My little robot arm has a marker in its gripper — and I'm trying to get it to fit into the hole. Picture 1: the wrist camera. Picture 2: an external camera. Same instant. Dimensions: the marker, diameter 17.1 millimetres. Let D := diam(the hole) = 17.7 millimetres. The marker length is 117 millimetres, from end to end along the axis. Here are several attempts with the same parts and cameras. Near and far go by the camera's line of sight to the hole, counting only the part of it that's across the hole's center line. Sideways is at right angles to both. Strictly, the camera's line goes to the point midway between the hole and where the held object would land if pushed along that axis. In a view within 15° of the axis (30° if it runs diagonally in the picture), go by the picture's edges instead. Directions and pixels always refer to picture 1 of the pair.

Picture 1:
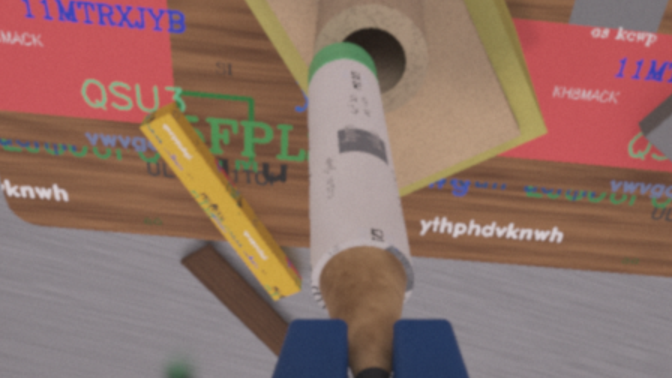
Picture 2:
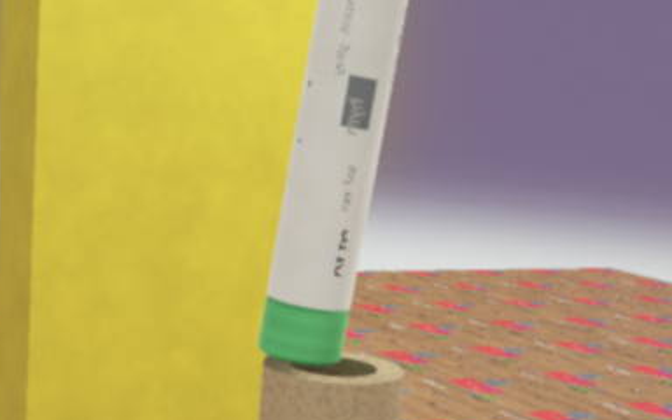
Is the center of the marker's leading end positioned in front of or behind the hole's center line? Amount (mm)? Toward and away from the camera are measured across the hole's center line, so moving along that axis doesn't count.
3.1 mm behind

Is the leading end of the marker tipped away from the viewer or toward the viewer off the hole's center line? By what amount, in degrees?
4.5° away

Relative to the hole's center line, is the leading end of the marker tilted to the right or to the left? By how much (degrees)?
3.7° left

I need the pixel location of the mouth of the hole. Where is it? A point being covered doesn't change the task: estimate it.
(370, 62)

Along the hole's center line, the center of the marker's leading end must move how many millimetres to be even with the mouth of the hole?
0.9 mm

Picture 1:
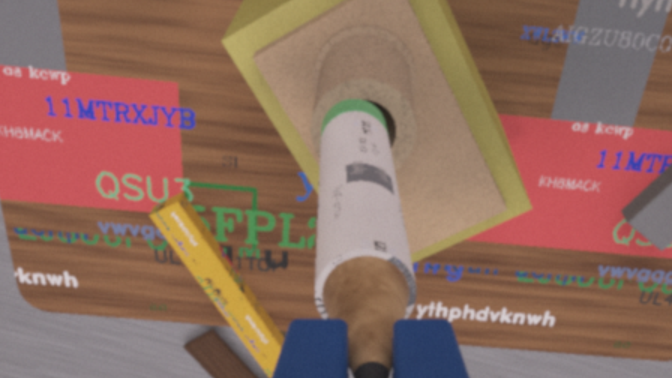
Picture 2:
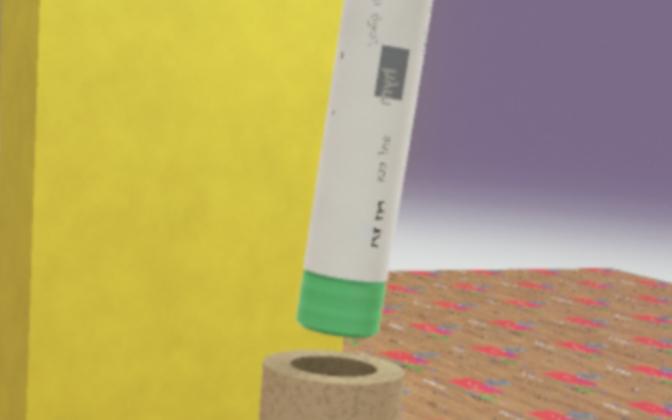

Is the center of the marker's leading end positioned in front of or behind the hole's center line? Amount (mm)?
3.0 mm in front

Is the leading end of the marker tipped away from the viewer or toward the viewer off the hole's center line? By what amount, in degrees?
3.7° away

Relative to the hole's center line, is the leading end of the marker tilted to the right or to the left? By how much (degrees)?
2.2° left

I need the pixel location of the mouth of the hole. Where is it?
(363, 132)

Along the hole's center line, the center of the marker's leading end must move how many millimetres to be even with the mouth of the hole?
6.7 mm

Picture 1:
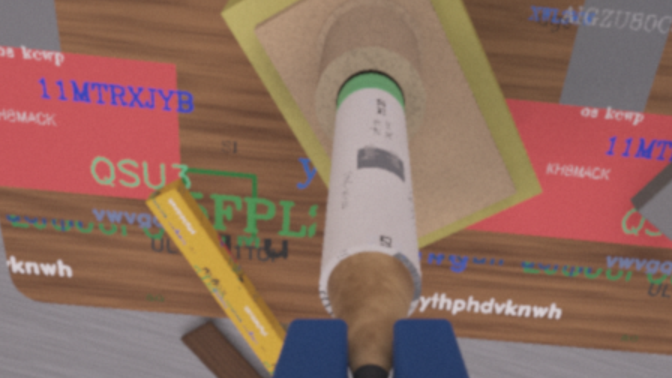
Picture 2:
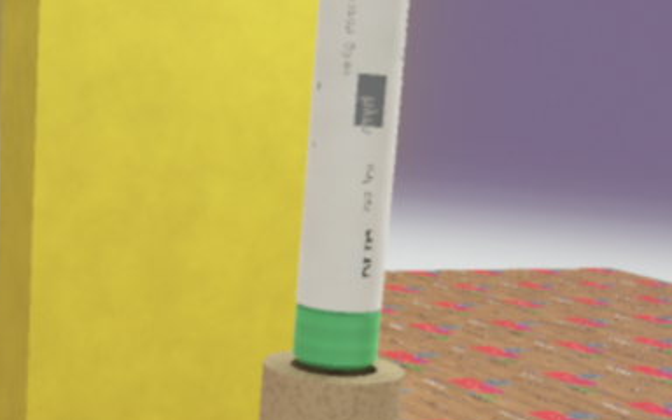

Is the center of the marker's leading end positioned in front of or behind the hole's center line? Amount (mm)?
0.1 mm behind

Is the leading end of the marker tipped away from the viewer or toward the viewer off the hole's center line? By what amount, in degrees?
0.0°

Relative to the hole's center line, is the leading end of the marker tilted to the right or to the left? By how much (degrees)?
0.0°

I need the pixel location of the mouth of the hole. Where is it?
(370, 104)

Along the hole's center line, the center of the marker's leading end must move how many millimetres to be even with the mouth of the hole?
1.1 mm

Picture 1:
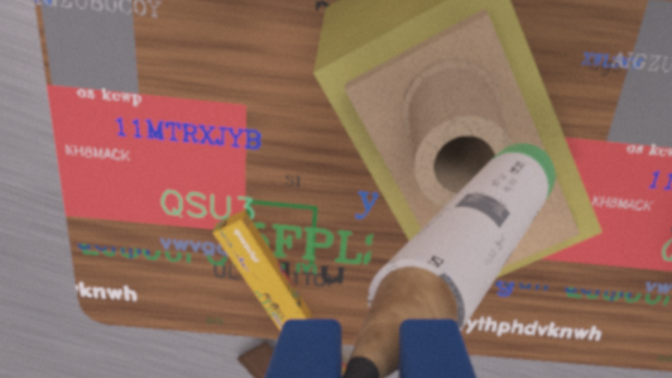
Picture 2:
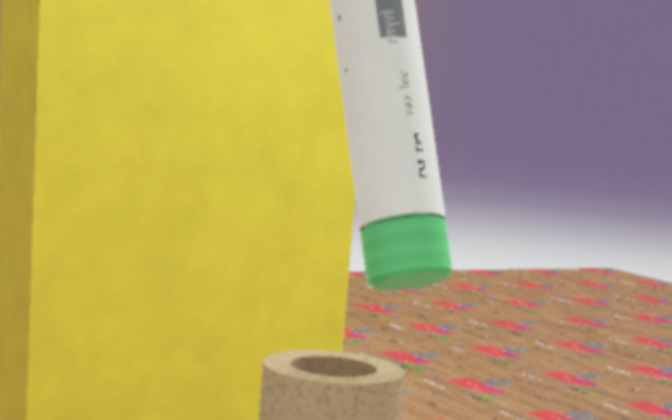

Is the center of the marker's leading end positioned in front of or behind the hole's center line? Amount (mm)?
0.8 mm in front

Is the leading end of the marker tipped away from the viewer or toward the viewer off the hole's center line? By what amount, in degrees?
16.2° away

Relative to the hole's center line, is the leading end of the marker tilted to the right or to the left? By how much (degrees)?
17.2° right

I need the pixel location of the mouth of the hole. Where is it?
(464, 165)

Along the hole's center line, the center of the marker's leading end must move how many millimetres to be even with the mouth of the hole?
18.9 mm

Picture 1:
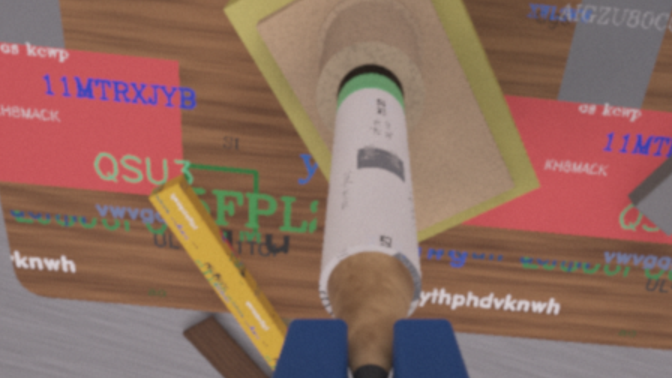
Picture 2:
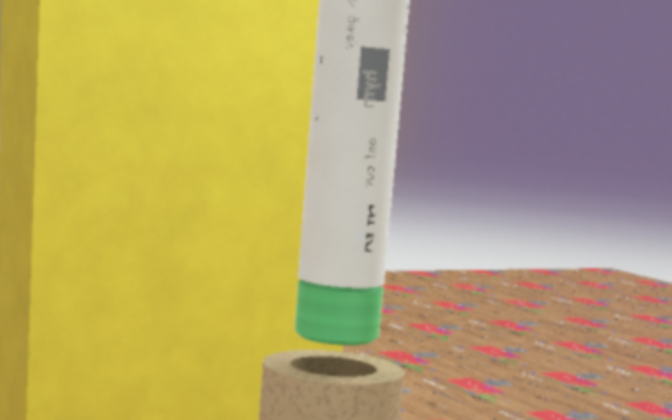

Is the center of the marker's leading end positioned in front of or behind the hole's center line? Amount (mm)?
0.0 mm

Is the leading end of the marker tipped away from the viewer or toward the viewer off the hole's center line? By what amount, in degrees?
0.0°

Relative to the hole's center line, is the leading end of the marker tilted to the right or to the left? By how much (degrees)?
0.0°

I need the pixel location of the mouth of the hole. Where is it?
(370, 97)

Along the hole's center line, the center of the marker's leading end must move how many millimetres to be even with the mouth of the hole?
6.0 mm
